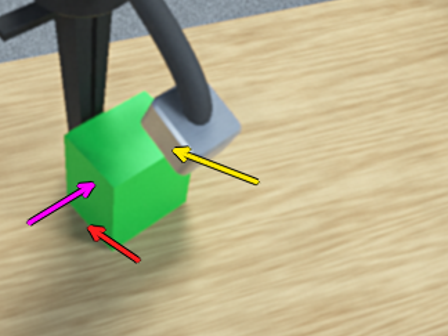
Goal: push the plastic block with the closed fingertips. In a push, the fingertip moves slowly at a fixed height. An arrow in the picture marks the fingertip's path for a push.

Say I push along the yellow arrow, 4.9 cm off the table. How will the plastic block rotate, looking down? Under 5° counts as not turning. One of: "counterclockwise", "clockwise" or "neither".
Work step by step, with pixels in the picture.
The push goes from (256, 181) to (175, 150).
In the picture, it goes mostly left.
The center of mass is at (128, 170). Projected to the push's height, it's at (129, 153).
The push's line passes above the center of mass.
Pushing left, above the center of mass, turns it counterclockwise.
Answer: counterclockwise
